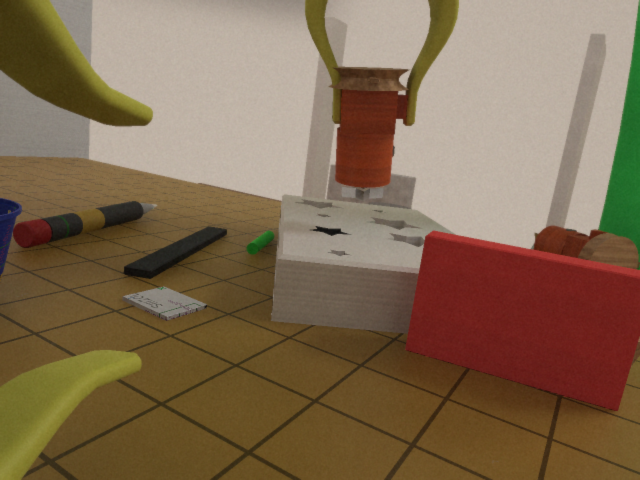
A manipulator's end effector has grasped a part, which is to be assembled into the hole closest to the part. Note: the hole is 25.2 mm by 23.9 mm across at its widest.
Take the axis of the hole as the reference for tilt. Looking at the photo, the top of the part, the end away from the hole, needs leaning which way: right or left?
right
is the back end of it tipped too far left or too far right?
left
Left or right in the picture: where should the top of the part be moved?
Right
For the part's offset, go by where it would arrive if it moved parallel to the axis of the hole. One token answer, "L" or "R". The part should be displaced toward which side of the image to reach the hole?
L
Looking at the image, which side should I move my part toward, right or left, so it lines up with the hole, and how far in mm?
Left, 16.1 mm
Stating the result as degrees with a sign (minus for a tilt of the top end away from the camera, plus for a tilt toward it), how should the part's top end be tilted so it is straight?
-8.9°
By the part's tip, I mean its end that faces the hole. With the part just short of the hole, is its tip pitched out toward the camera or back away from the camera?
Back away from the camera
